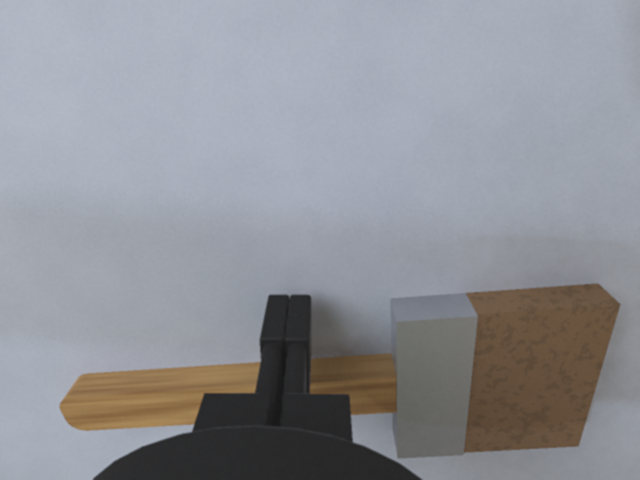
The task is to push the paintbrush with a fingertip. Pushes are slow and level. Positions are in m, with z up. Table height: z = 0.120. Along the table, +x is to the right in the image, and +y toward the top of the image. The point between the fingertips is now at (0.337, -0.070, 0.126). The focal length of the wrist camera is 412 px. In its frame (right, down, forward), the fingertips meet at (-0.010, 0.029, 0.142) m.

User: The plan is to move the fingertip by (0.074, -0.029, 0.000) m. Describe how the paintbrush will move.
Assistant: It slides, and turns clockwise by about 10° (seen from above).

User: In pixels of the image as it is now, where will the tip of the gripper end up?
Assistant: (490, 387)

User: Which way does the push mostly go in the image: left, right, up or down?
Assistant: right

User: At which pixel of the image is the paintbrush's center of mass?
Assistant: (397, 382)
